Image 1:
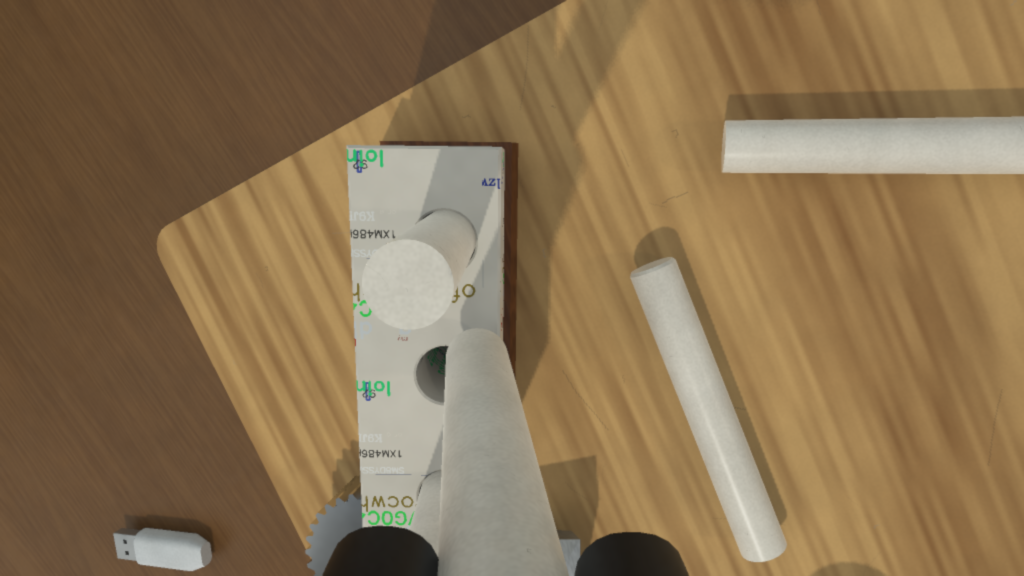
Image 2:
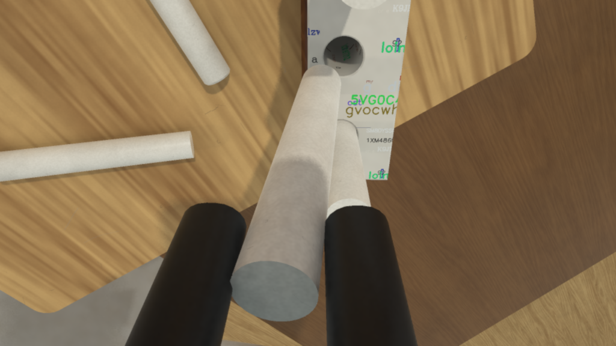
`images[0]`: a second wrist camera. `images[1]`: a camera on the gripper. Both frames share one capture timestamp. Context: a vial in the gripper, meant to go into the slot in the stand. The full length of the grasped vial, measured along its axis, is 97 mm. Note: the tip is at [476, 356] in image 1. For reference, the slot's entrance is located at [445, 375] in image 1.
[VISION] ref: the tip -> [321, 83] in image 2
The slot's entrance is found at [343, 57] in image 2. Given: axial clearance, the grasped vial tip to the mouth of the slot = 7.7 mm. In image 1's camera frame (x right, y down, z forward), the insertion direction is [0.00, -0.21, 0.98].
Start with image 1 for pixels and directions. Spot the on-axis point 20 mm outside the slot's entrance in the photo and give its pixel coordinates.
[436, 405]
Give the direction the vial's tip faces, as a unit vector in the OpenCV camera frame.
[-0.09, -0.21, 0.97]
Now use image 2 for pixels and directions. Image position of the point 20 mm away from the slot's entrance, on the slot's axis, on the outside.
[347, 74]
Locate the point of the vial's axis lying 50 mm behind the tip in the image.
[306, 149]
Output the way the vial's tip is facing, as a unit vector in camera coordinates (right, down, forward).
[0.11, -0.55, 0.83]
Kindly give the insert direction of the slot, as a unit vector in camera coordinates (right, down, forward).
[0.01, -0.55, 0.83]
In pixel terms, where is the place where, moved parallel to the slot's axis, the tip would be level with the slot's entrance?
[321, 76]
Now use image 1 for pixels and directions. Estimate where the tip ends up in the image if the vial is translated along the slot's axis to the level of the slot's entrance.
[478, 347]
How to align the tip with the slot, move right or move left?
left
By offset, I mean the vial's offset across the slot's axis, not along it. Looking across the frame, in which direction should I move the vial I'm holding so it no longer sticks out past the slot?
To the left.
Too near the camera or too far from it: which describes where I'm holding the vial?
Too near the camera.
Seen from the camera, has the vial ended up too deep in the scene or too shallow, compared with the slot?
Too shallow
